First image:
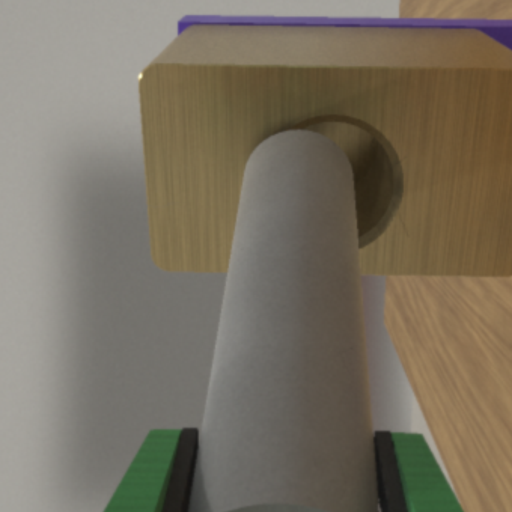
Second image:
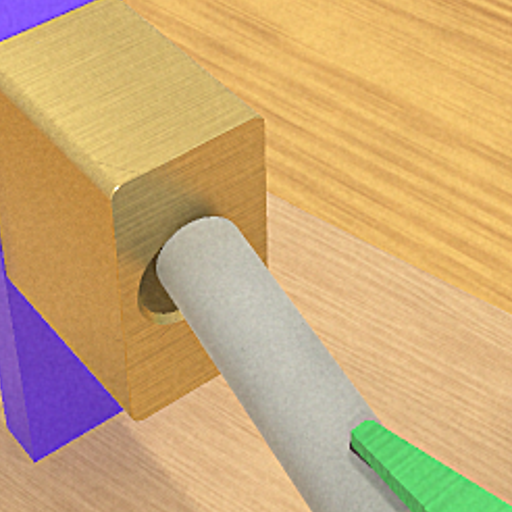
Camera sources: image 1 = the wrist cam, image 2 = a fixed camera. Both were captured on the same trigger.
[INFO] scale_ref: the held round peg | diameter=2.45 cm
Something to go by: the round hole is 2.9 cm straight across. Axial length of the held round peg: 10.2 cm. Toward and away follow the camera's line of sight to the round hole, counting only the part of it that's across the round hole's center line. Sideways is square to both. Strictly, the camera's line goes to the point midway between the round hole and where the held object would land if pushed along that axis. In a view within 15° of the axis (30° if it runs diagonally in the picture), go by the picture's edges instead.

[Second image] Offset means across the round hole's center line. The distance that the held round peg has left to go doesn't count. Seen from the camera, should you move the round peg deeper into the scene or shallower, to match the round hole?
Deeper

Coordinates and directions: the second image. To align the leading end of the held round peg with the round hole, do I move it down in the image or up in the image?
down

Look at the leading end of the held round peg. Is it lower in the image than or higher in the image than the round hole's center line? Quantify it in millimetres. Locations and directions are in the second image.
higher, 5 mm

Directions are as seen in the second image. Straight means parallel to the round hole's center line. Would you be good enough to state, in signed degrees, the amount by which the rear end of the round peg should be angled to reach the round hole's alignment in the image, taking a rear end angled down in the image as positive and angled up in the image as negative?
-8°

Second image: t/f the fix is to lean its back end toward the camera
false

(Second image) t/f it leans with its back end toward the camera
true
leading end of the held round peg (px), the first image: (298, 181)
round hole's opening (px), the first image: (331, 187)
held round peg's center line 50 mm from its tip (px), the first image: (292, 314)
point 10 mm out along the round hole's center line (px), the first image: (332, 201)
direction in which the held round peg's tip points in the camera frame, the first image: [0.03, -0.61, 0.79]
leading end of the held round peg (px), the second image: (198, 254)
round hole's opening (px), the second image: (188, 273)
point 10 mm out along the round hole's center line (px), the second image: (210, 294)
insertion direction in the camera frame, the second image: [-0.61, -0.47, 0.64]
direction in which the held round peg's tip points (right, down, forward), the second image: [-0.46, -0.51, 0.72]
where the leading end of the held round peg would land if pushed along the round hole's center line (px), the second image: (193, 249)
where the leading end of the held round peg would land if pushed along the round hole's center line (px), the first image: (298, 178)

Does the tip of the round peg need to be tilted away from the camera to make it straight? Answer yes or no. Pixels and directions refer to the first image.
yes

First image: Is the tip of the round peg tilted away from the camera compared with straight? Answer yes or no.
no

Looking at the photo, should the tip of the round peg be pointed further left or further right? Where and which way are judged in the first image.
It should be pointed further left.

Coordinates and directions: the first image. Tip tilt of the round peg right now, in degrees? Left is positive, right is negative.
-2°
